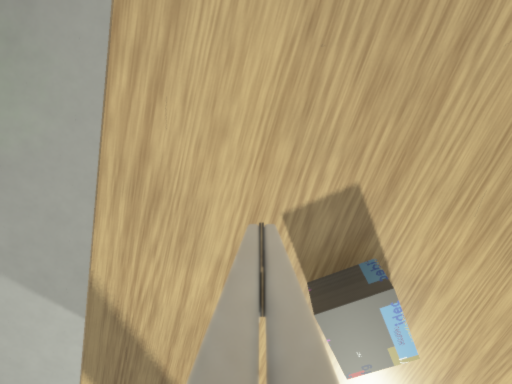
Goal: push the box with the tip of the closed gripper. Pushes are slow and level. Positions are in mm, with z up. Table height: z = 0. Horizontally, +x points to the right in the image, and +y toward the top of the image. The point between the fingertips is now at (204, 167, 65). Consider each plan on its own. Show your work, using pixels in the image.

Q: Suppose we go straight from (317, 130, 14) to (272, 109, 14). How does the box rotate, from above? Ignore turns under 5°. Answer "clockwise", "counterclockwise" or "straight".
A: Center of mass: (361, 319)
Path: (454, 250) to (371, 279)
Looking along the push, its line passes 28 mm right of the center of mass.
Pushing on the right turns it counterclockwise.
Answer: counterclockwise

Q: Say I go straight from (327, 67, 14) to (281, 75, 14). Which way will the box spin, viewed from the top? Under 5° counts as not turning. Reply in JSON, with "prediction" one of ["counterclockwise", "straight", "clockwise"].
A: Center of mass: (361, 319)
Path: (445, 331) to (377, 321)
The line of the push goes through the center of mass.
The fingertip meets that side 35° from head-on, so it slides along it, and the force ends up left of the center of mass.
That turns it clockwise.
Answer: {"prediction": "clockwise"}

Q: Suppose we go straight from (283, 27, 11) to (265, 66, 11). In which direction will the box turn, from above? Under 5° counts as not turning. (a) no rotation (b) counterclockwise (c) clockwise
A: Center of mass: (361, 319)
Path: (369, 368) to (350, 327)
Looking along the push, its line passes 9 mm left of the center of mass.
Pushing on the left turns it clockwise.
Answer: c

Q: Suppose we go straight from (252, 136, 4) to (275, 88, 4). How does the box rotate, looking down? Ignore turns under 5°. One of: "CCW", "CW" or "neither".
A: Center of mass: (361, 319)
Path: (339, 231) to (365, 294)
Looking along the push, its line passes 9 mm left of the center of mass.
Pushing on the left turns it clockwise.
Answer: CW
